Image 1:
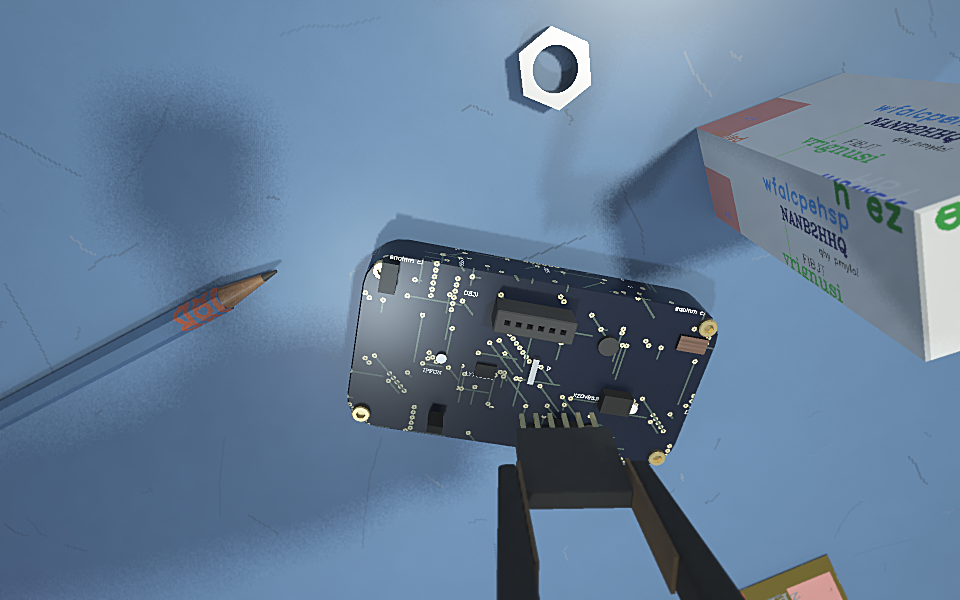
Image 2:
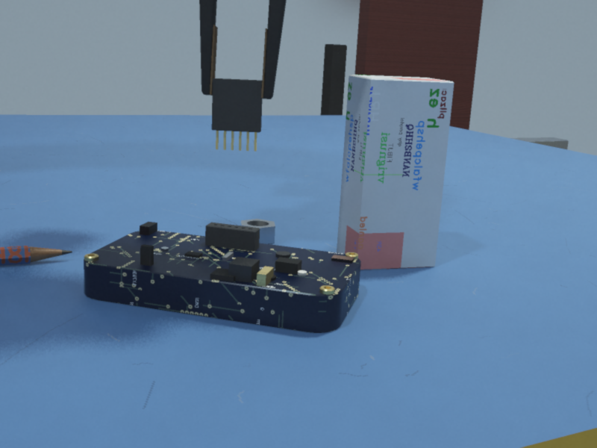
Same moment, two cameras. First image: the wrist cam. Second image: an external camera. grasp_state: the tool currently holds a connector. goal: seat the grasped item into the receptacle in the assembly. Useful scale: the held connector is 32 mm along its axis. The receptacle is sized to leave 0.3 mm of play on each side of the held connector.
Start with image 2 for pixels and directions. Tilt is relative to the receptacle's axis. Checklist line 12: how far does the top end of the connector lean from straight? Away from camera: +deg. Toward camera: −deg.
2°
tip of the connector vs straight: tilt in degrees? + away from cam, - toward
-2°
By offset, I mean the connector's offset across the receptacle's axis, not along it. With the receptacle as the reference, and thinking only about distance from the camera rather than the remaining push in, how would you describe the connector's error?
Closer to the camera than the target
